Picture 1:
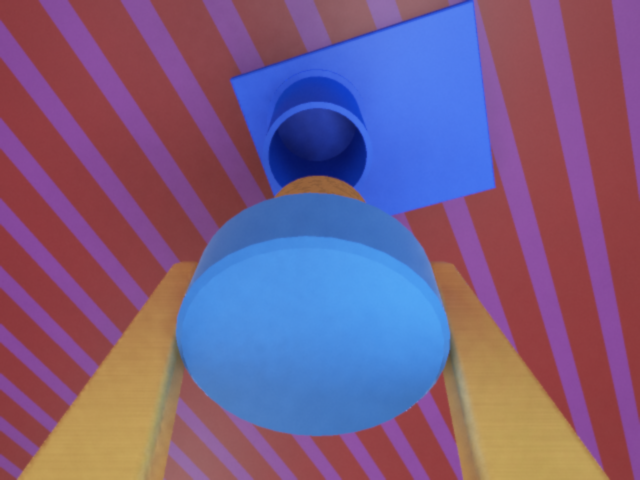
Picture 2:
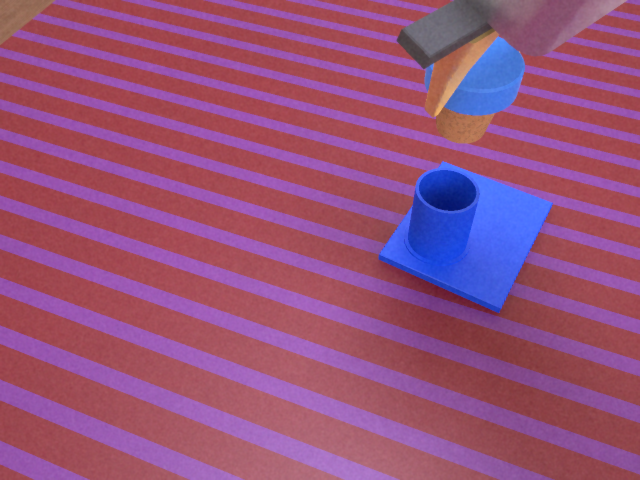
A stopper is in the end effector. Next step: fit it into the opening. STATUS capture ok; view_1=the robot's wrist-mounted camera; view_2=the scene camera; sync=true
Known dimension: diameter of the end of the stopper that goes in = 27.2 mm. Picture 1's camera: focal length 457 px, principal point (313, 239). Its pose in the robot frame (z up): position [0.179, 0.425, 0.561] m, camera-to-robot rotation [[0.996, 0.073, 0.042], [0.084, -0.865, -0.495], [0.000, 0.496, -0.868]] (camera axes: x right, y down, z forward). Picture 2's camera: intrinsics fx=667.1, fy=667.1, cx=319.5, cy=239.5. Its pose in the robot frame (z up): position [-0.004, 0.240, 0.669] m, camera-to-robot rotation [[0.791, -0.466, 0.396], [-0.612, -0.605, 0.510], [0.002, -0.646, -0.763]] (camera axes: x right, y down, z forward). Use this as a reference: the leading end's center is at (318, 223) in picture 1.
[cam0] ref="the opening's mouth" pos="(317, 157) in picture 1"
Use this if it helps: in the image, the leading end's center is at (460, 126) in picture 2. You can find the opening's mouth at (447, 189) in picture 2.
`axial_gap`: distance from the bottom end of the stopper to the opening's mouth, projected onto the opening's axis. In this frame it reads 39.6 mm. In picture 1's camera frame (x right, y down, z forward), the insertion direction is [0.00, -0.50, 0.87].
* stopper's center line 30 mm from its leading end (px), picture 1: (313, 324)
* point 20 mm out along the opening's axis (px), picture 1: (318, 185)
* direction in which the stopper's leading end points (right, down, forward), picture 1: [0.04, -0.54, 0.84]
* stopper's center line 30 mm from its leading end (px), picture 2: (473, 71)
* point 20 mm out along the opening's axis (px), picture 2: (453, 159)
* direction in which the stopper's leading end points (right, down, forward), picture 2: [-0.01, 0.60, 0.80]
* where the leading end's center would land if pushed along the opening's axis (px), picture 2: (447, 189)
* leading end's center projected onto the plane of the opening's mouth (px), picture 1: (317, 157)

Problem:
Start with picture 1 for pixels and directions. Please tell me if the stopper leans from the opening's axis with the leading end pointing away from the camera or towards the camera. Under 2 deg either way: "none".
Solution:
towards
